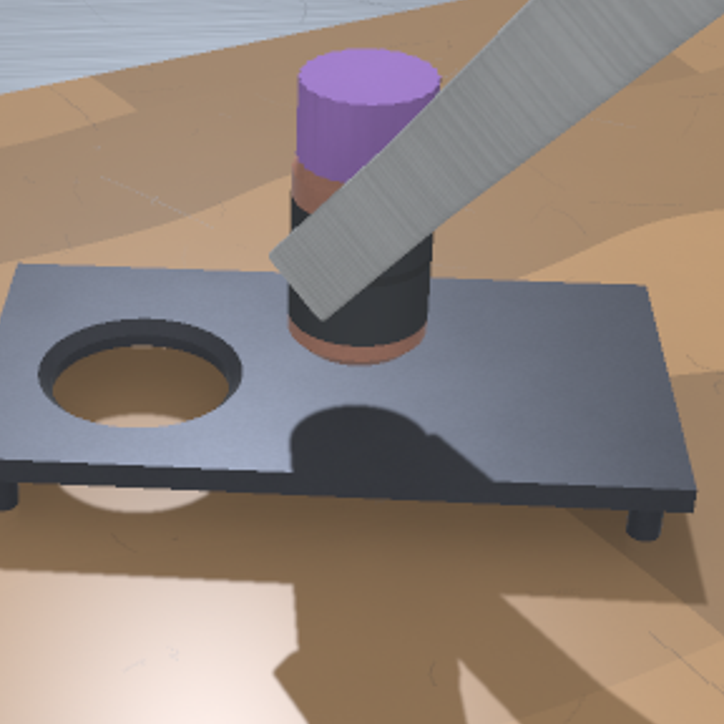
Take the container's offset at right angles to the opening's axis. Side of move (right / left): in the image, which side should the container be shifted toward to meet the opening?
Left
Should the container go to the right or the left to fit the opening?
It should go to the left.
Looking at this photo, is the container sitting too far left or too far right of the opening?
It's sitting too far right.
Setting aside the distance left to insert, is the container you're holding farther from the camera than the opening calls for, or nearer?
Nearer
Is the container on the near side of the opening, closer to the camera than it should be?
Yes
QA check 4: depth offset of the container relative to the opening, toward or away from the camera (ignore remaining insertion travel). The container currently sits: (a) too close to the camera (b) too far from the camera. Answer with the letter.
a
